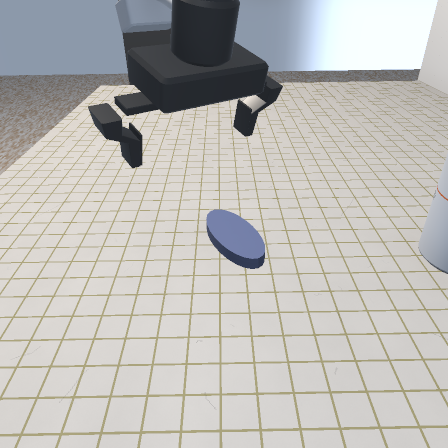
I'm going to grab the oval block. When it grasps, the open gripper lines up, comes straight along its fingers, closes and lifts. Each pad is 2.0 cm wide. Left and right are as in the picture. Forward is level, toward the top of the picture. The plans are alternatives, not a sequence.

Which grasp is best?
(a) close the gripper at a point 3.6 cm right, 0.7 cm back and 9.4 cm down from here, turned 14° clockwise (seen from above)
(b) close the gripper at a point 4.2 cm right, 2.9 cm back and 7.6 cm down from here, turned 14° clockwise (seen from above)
(a)

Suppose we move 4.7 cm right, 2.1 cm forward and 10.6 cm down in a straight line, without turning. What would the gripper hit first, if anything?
The table

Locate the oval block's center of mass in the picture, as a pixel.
(234, 236)

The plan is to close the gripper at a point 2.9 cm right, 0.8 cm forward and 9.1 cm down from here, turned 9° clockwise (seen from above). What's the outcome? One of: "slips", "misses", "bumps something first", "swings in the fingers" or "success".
success

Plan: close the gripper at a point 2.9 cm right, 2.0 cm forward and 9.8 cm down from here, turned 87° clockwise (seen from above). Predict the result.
A finger hits the oval block on the way in.

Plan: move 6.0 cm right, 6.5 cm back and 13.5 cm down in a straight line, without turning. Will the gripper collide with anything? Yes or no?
Yes

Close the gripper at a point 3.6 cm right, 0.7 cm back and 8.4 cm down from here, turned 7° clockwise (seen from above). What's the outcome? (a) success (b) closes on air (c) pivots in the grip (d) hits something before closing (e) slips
b

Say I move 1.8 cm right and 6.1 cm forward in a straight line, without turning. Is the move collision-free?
Yes.

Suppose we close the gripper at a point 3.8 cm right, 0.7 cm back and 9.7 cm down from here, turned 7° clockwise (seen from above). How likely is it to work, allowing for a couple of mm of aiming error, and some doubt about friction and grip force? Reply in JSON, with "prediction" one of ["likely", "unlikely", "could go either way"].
{"prediction": "likely"}

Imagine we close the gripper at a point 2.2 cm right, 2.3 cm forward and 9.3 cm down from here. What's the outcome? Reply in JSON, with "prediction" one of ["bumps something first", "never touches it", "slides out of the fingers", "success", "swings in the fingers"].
{"prediction": "success"}

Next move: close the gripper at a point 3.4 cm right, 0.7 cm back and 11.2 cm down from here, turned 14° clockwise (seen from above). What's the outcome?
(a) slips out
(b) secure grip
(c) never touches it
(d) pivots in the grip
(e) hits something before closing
e

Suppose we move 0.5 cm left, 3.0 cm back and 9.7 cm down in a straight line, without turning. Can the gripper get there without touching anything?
No
